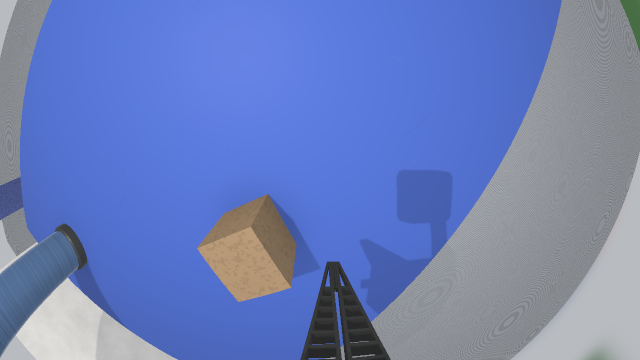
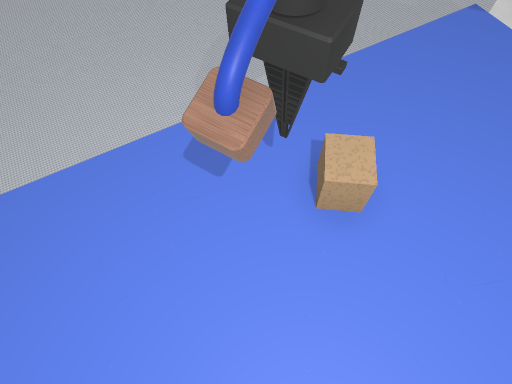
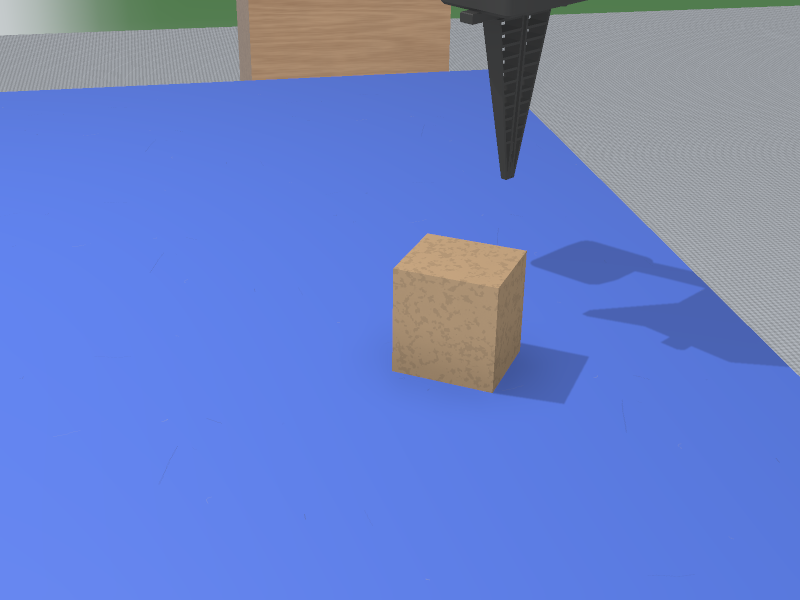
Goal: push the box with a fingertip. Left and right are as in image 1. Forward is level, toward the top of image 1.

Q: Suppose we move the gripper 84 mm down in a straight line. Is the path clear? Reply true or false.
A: true
